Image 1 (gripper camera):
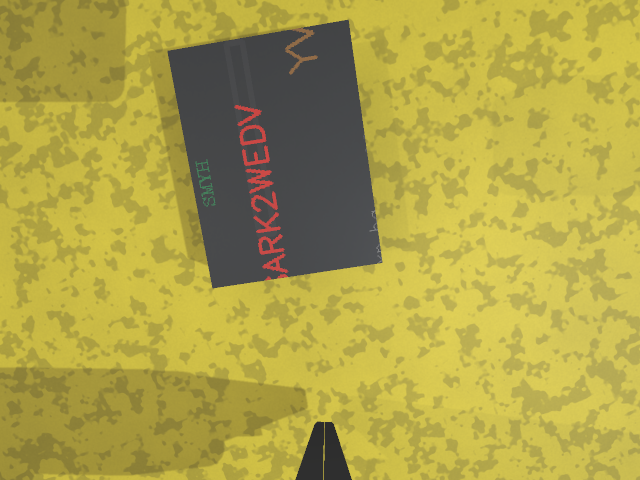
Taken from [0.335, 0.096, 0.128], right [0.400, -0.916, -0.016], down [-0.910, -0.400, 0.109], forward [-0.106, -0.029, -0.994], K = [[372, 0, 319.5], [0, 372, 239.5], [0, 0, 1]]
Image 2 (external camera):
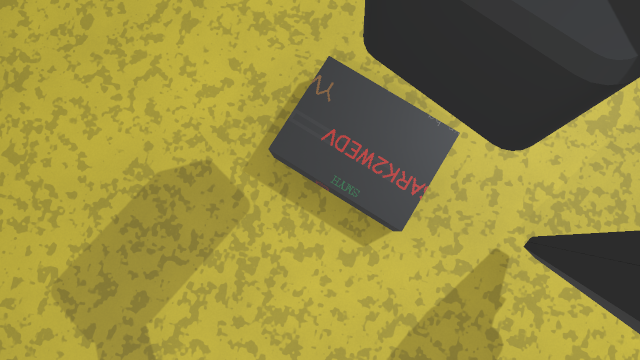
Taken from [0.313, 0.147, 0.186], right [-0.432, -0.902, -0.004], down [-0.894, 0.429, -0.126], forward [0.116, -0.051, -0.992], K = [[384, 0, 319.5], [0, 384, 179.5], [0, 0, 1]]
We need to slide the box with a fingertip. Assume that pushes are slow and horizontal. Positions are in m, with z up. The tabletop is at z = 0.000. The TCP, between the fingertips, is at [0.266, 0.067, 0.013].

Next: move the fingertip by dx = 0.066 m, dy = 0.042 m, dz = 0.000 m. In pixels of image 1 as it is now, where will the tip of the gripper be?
[285, 191]

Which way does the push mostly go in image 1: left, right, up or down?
up

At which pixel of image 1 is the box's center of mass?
[281, 163]

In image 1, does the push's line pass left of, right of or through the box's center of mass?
Through it

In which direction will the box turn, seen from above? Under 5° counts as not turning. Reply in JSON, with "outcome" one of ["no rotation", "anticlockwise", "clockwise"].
{"outcome": "no rotation"}
